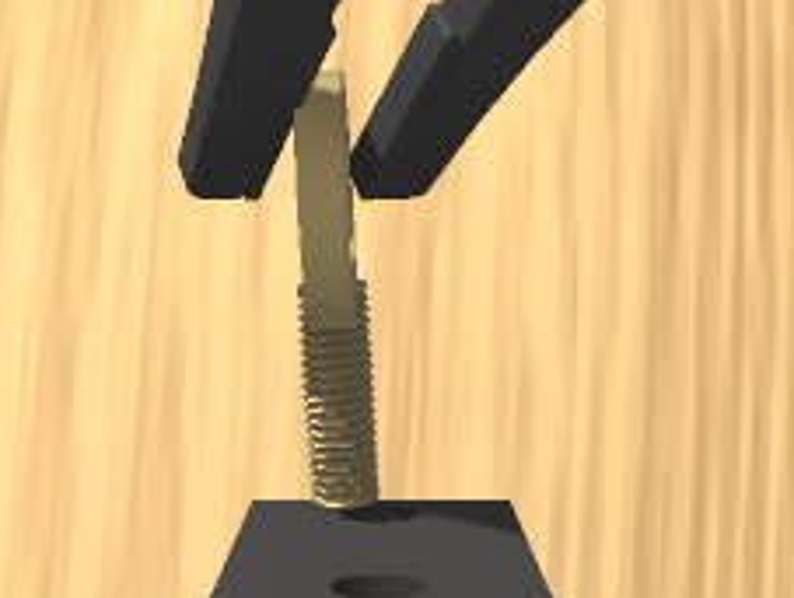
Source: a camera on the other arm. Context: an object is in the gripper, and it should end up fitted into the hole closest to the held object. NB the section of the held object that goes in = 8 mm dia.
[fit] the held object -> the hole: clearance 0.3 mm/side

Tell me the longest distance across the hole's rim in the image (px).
79
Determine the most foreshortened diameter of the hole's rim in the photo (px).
17
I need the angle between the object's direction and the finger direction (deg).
45
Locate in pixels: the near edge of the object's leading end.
[345, 509]
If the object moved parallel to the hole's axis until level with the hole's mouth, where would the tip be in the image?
[345, 503]
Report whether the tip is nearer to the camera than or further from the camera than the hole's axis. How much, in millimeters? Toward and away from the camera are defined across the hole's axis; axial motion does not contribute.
5.5 mm further
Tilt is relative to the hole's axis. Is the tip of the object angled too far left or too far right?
Too far right
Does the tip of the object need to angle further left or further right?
Further left
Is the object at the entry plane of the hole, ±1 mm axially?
yes
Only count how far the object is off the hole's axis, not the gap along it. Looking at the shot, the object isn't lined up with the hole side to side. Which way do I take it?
Right
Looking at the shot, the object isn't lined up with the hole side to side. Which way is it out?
Left
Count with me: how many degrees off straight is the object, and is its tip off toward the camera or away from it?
7 degrees, away from the camera.
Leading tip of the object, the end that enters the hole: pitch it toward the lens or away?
Toward the lens
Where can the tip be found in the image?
[345, 498]
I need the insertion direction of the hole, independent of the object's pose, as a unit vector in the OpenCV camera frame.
[0.00, 0.98, 0.19]
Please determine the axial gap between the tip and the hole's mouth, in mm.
0.6
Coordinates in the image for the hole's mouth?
[378, 514]
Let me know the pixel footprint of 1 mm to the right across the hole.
9.2
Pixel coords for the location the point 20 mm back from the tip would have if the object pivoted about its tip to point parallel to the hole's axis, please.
[344, 319]
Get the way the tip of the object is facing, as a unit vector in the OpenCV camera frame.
[0.05, 0.95, 0.30]
